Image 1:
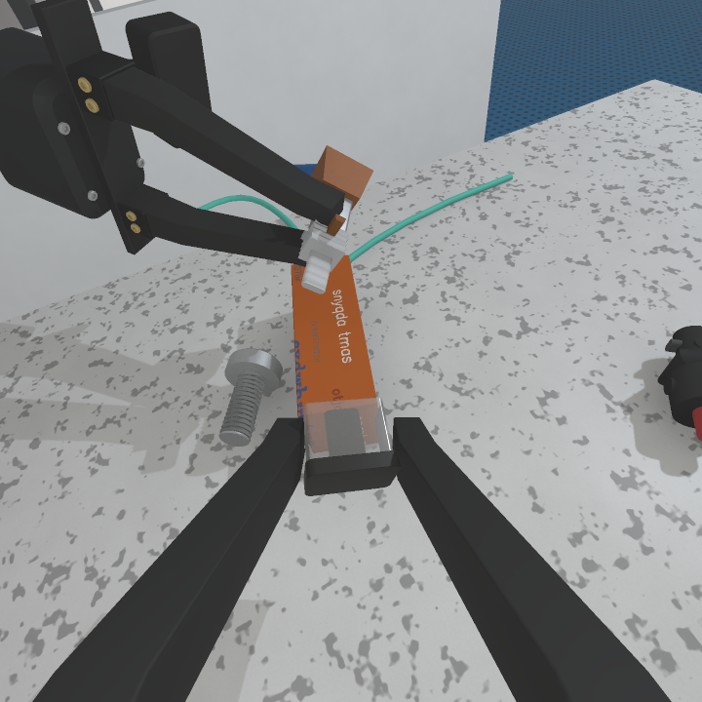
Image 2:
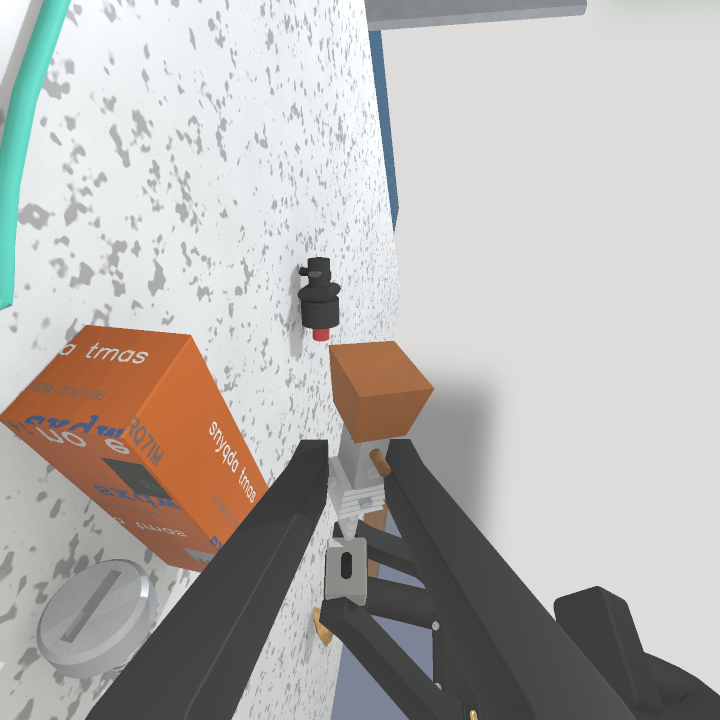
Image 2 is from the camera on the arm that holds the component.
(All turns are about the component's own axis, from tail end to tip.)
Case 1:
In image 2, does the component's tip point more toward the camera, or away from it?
away

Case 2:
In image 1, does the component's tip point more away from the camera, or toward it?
toward

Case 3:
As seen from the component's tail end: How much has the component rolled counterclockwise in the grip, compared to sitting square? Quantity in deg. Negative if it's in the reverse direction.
21
